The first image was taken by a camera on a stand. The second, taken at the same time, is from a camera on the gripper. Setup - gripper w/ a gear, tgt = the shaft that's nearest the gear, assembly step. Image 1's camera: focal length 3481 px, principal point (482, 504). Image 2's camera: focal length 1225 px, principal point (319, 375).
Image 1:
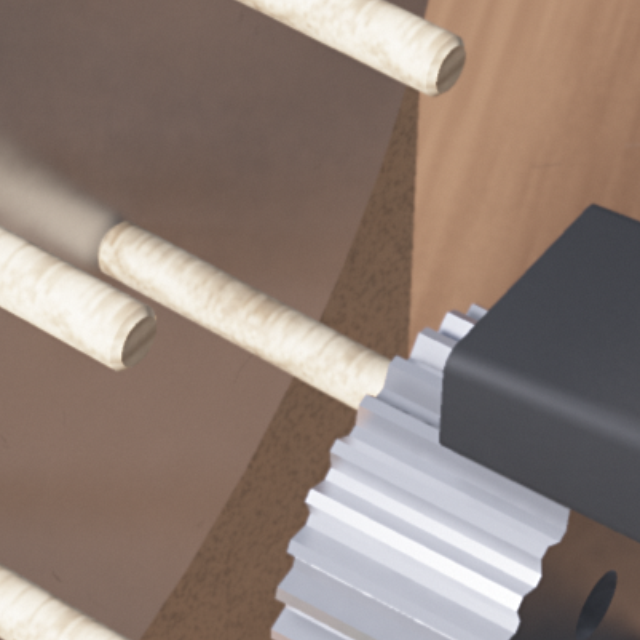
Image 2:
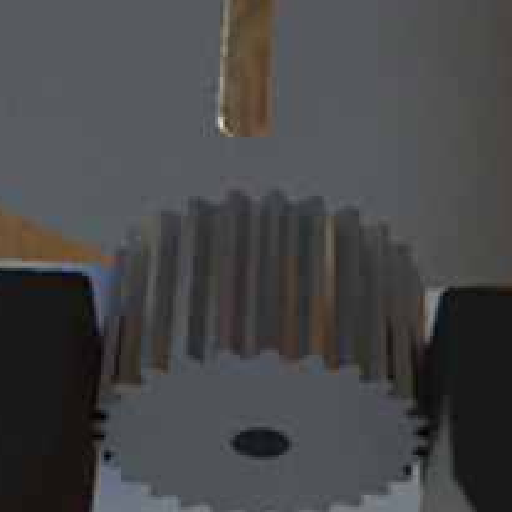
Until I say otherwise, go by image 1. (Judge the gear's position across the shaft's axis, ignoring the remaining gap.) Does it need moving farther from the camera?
No.

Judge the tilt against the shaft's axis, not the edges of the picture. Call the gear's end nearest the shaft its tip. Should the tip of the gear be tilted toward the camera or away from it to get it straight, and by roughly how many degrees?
Away from the camera, 2°

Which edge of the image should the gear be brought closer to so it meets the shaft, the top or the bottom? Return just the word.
top

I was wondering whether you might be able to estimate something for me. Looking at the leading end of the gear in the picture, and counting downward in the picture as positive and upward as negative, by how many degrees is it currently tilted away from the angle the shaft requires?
+2°

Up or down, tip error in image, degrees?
Down 2°

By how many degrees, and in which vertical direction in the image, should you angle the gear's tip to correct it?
2° up
